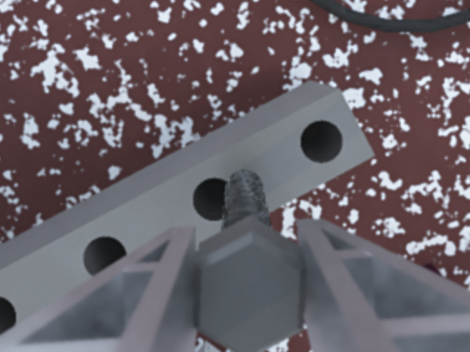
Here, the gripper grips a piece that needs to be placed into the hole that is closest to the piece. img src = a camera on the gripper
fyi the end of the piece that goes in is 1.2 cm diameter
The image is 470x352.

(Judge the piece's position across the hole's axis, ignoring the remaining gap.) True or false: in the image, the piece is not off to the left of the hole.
True
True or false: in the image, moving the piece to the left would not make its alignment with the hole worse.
True
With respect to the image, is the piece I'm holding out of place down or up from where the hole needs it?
up
